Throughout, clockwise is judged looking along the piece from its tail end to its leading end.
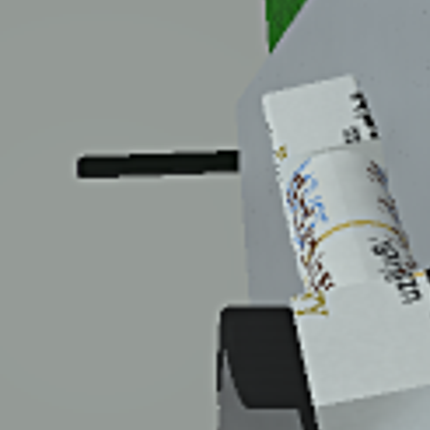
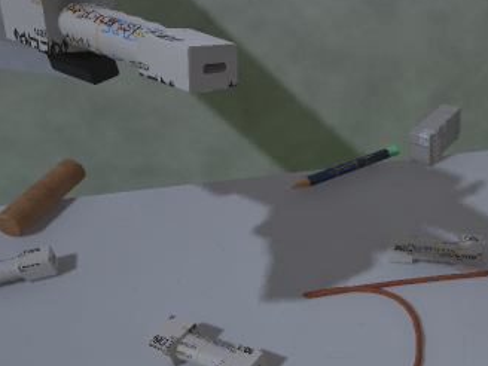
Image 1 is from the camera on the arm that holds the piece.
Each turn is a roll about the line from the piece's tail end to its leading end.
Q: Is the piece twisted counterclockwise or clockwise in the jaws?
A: counterclockwise
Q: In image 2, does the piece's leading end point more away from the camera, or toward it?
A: toward
